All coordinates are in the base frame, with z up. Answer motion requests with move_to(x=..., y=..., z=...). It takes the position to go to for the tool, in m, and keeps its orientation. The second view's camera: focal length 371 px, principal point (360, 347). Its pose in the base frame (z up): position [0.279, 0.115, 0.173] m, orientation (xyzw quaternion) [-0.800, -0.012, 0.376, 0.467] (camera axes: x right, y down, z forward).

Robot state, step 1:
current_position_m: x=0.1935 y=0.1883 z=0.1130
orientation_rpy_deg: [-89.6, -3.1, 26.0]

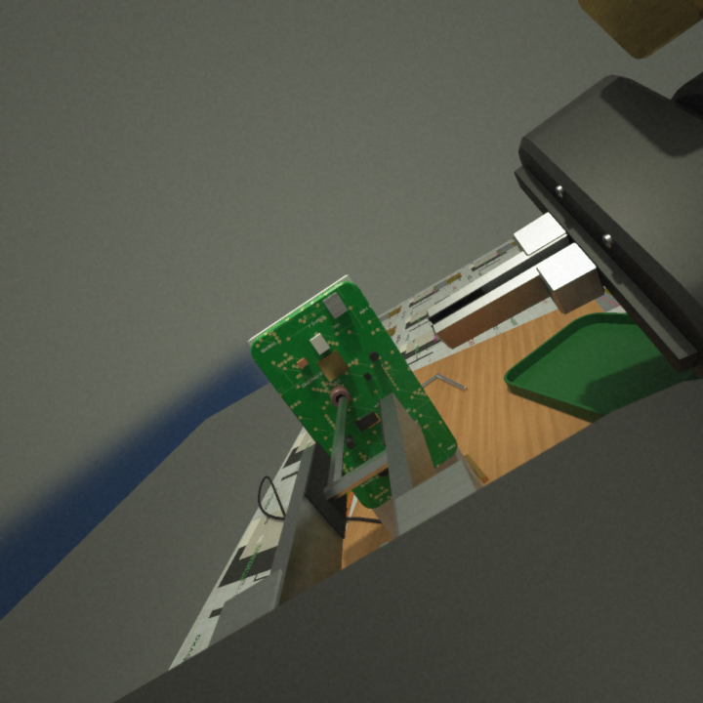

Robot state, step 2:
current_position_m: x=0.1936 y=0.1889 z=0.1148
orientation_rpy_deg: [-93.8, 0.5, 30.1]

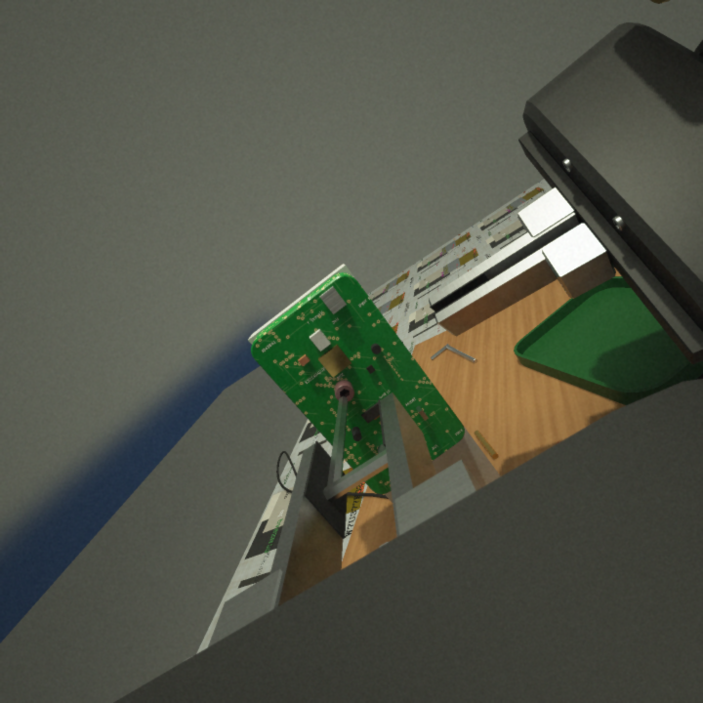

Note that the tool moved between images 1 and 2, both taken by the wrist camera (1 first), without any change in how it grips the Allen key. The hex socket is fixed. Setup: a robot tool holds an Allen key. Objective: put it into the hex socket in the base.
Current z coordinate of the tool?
0.1148
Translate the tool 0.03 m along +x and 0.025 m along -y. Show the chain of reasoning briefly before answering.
Now at x=0.1936 y=0.1889 z=0.1148
Move by x=0.0300 y=-0.0250 z=0.0000
x: 0.1936 + 0.0300 = 0.2236
y: 0.1889 - 0.0250 = 0.1639
z: 0.1148 + 0.0000 = 0.1148
Answer: move_to(x=0.2236, y=0.1639, z=0.1148)
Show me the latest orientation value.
[-93.8, 0.5, 30.1]
